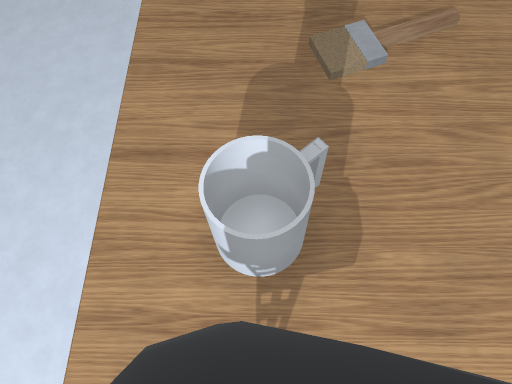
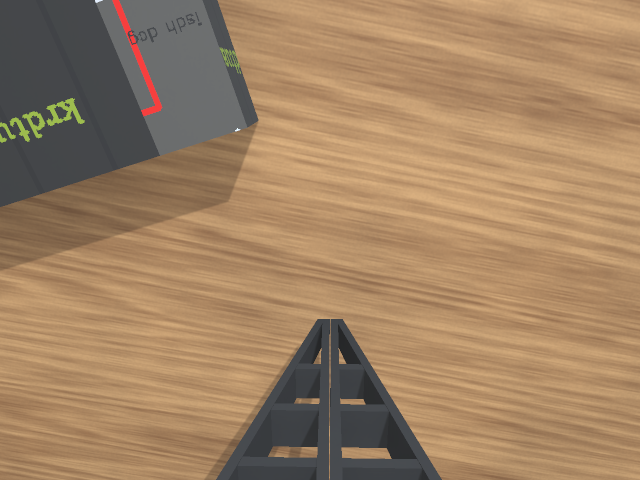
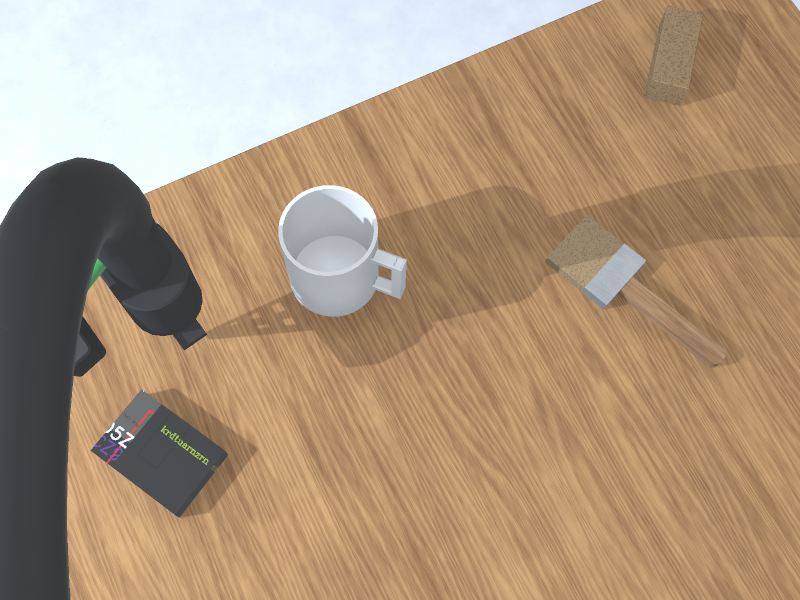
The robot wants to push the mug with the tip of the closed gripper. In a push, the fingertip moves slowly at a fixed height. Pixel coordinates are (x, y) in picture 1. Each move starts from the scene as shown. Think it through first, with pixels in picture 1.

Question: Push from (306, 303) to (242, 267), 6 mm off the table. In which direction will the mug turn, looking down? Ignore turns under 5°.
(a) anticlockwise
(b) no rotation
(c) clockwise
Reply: Center of mass: (263, 210)
Looking along the push, its line passes 44 mm left of the center of mass.
Pushing on the left turns it clockwise.
Answer: c

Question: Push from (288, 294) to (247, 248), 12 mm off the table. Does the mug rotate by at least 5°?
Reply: Center of mass: (263, 210)
Looking along the push, its line passes 26 mm left of the center of mass.
Pushing on the left turns it clockwise.
Answer: Yes

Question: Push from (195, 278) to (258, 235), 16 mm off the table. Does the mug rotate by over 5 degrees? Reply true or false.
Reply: Center of mass: (263, 210)
Looking along the push, its line passes 8 mm right of the center of mass.
Pushing on the right turns it counterclockwise.
Answer: true

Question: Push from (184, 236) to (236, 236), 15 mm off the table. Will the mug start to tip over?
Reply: Center of mass: (263, 210)
The push is 15 mm up, and the edge of the base is 36 mm past the center of mass.
Tipping takes table friction over about 2.4, and most tables have less.
Answer: No
